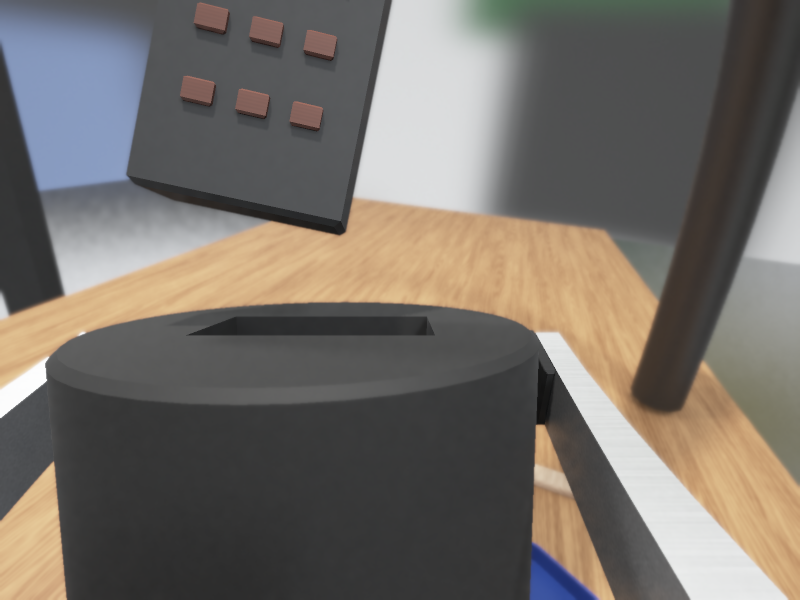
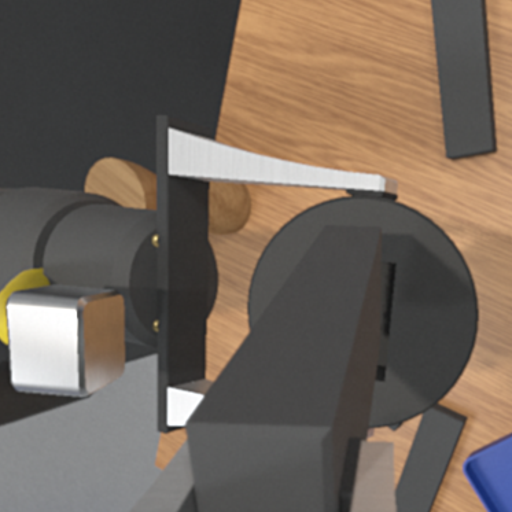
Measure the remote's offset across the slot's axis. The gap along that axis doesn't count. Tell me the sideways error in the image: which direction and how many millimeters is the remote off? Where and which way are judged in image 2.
Right, 2 mm

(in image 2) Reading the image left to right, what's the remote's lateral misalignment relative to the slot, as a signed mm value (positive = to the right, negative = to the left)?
+2 mm

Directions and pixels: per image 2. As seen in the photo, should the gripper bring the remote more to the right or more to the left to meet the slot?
It should bring it more to the left.

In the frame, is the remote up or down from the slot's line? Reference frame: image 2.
It's up from the line in the frame.

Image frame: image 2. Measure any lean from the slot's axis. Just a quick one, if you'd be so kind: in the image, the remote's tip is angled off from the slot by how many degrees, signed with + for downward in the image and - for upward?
-12°

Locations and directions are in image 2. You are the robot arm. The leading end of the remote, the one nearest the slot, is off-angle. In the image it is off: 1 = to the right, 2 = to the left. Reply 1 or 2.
2

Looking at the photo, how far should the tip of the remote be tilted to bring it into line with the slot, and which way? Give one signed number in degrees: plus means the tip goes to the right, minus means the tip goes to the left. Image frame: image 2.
3°

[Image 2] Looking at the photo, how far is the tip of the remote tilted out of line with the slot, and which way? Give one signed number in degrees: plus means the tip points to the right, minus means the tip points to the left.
-3°

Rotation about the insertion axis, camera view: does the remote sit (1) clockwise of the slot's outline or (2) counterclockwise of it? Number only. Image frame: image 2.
2
